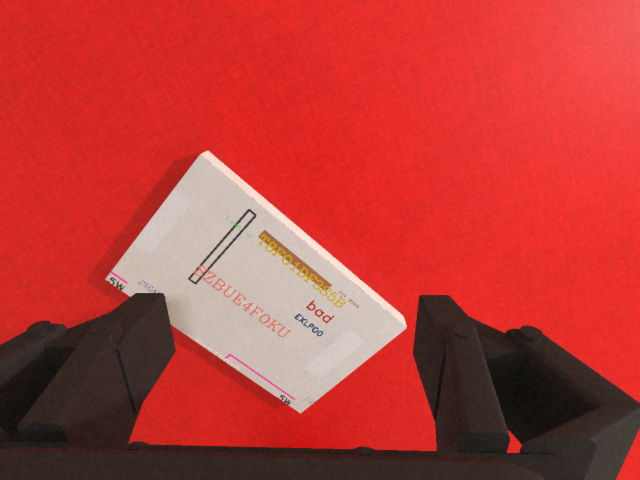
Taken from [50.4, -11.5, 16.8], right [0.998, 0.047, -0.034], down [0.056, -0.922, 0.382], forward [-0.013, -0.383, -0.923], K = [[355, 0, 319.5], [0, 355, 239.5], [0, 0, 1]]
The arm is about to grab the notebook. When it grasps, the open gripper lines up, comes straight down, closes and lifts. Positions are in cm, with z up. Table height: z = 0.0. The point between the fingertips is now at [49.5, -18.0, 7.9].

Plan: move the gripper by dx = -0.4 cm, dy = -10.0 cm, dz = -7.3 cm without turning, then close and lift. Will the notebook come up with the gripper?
No.

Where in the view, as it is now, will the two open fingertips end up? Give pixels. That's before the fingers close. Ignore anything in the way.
[234, 389] and [357, 391]

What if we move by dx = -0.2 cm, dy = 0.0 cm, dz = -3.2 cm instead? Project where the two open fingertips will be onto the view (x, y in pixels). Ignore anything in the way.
[199, 274] and [391, 275]

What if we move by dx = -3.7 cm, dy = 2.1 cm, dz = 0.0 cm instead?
[30, 253] and [291, 254]
